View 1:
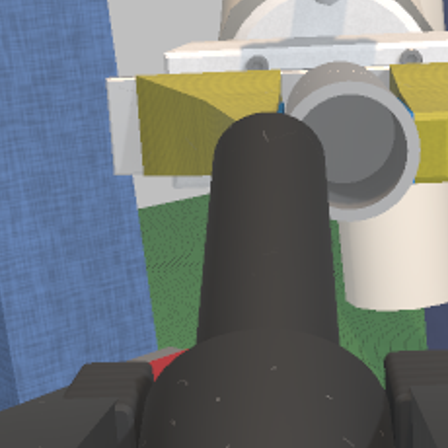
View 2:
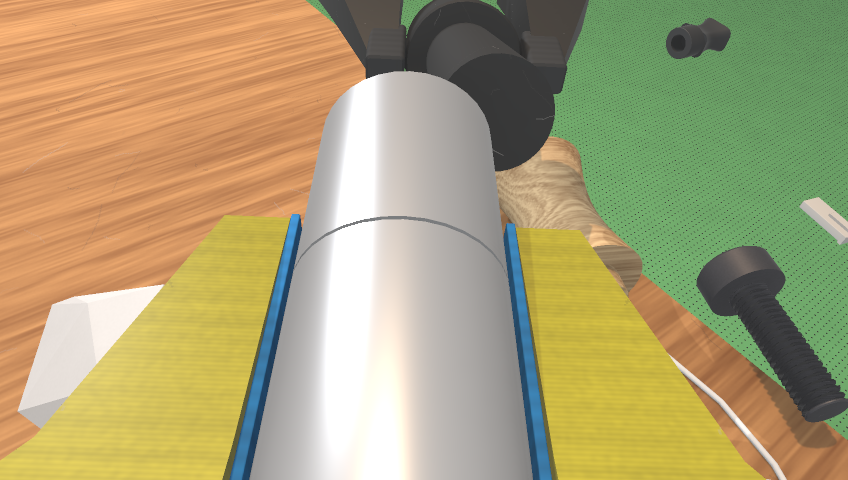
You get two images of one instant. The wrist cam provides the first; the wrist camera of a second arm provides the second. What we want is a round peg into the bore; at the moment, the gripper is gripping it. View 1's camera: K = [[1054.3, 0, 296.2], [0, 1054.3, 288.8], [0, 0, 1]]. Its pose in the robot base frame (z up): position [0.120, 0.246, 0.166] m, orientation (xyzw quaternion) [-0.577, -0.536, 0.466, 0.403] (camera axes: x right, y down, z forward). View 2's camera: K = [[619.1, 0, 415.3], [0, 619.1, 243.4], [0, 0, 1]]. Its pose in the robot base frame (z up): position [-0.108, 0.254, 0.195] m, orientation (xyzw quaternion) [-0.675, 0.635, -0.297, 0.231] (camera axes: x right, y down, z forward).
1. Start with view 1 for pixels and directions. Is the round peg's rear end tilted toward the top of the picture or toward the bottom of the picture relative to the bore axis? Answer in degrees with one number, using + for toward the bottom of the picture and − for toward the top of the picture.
21
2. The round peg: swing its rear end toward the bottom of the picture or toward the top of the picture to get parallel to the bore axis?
Up
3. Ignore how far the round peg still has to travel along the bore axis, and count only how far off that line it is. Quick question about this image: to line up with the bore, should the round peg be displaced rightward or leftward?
It should be displaced rightward.
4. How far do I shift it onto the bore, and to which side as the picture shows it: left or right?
12 mm to the right
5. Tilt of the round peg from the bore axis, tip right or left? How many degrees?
1 degree left
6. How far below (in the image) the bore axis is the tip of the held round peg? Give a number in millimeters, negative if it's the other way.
0
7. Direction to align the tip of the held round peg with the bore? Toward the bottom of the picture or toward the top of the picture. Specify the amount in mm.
0 mm
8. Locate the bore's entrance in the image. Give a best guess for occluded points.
(349, 152)
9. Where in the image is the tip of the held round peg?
(269, 162)
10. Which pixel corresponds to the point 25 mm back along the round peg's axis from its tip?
(268, 259)
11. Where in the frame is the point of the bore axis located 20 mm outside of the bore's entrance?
(356, 173)
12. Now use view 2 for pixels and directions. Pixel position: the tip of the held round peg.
(495, 114)
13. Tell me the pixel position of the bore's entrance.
(406, 147)
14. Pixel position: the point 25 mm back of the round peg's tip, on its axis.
(477, 84)
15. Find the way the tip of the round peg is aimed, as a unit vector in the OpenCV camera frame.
[0.01, 0.40, -0.92]
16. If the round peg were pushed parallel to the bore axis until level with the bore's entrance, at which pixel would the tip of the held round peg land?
(500, 150)
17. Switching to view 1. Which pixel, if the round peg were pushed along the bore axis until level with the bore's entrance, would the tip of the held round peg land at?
(270, 154)
